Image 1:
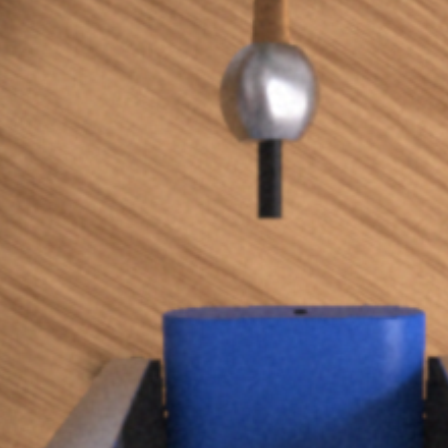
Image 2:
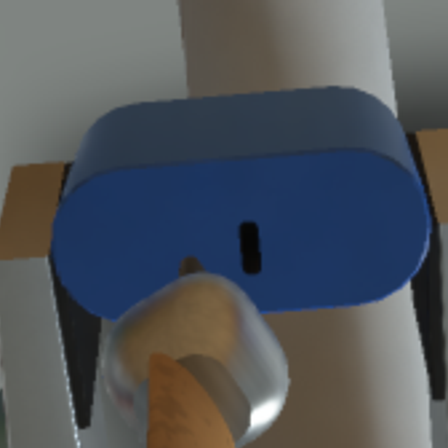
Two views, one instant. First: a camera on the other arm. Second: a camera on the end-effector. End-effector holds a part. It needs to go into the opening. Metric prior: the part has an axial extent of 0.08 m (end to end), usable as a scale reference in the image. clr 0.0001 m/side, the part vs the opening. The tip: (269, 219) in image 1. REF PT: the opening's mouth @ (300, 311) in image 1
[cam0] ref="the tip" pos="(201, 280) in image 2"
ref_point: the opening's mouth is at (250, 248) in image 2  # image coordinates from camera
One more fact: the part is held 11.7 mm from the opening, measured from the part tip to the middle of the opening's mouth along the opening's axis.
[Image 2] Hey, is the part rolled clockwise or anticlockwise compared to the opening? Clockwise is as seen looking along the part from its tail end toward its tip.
Anticlockwise

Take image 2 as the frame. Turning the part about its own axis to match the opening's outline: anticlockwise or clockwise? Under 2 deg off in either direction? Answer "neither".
Clockwise

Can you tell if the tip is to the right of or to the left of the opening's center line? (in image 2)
Left

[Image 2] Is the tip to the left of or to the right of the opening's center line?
Left

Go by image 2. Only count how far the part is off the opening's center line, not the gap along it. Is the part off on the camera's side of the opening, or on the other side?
the camera's side

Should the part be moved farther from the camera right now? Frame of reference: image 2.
Yes
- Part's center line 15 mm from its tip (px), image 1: (269, 102)
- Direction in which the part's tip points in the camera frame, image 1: [0.00, 0.99, 0.13]
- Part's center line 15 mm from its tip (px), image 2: (195, 362)
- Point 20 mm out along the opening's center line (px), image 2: (251, 345)
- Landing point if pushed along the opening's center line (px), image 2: (205, 228)
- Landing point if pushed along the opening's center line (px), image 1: (270, 310)

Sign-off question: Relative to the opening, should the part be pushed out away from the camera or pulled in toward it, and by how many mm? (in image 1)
In toward the camera, 2 mm

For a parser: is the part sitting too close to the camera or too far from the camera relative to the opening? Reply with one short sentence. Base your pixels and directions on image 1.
It is too far from the camera.
